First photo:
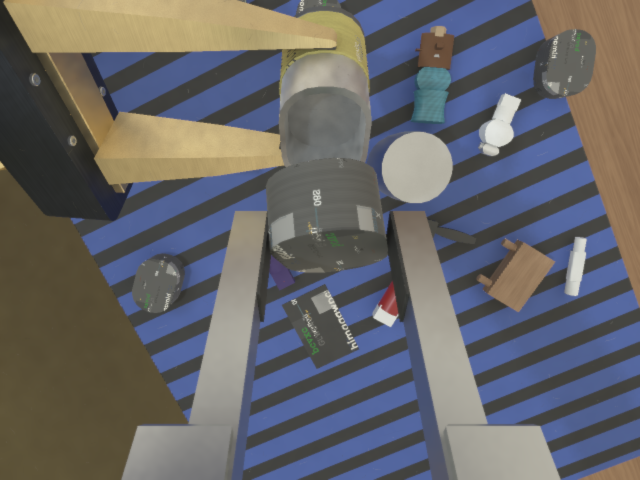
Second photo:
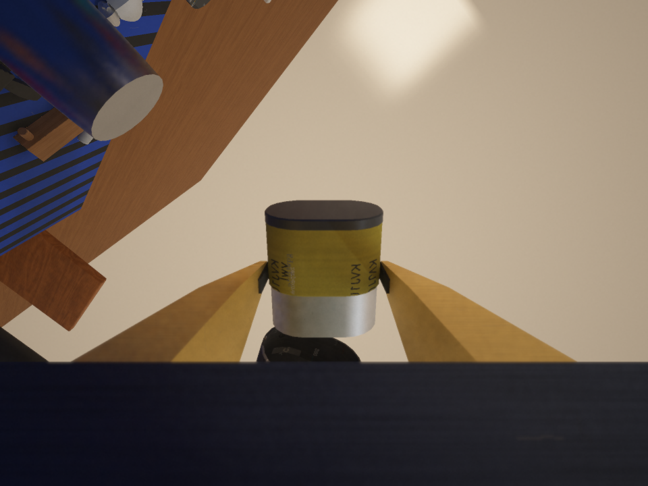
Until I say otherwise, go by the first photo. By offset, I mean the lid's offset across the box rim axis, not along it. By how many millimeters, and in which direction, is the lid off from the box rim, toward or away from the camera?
6 mm away from the camera
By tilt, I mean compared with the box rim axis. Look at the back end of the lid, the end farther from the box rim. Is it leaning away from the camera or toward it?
Away
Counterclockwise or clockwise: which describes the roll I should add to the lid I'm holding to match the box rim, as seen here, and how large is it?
Clockwise, 12°.
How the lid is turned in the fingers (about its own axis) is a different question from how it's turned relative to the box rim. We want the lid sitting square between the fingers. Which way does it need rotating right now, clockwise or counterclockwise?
It needs rotating clockwise, by 11°.
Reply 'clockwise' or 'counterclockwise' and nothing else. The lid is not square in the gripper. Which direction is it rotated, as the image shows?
counterclockwise
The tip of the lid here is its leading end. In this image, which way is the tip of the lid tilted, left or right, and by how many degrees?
Left, 5 degrees
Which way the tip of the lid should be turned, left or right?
It should be turned to the right.
